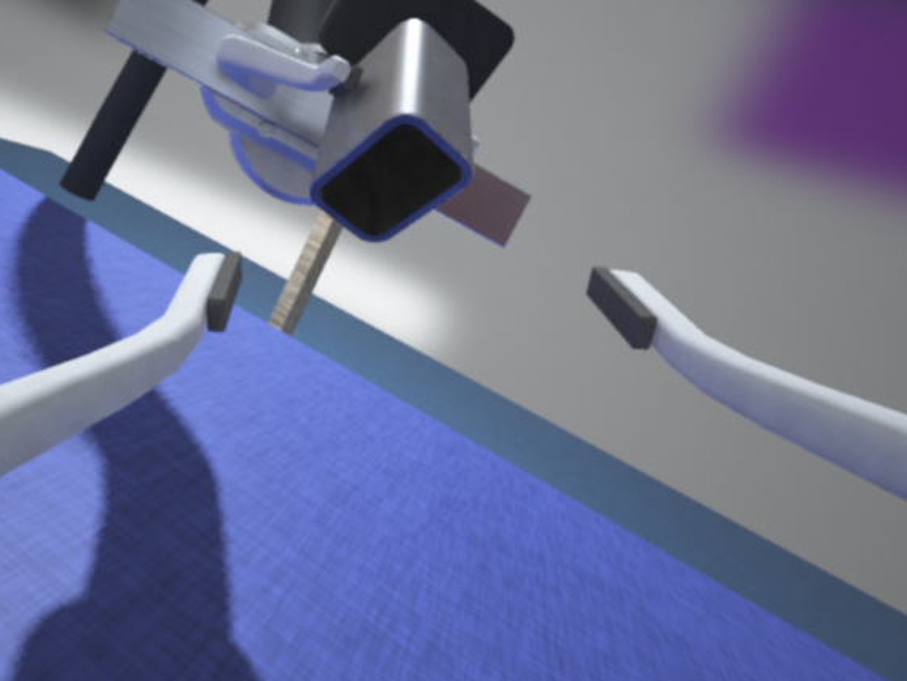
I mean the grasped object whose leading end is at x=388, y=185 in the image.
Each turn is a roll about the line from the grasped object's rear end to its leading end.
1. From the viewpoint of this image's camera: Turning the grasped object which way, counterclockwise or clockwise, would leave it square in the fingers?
counterclockwise
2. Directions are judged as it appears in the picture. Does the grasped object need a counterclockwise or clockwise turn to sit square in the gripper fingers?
counterclockwise
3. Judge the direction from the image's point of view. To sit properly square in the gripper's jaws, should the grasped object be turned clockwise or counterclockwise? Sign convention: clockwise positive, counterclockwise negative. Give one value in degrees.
-12
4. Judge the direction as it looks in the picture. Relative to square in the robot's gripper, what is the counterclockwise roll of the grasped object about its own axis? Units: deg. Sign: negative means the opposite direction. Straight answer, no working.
-12
